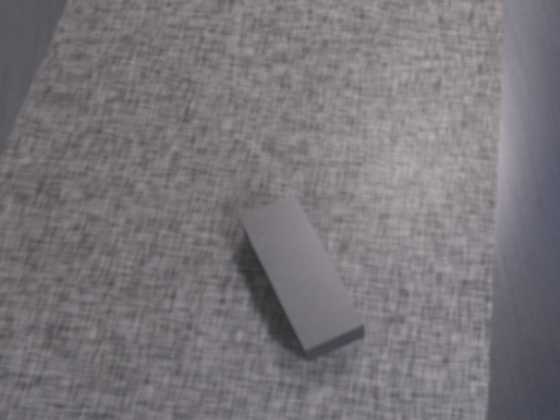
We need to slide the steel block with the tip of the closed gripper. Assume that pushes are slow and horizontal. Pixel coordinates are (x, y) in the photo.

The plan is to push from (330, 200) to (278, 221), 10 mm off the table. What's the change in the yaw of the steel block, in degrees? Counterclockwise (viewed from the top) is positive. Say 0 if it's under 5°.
27
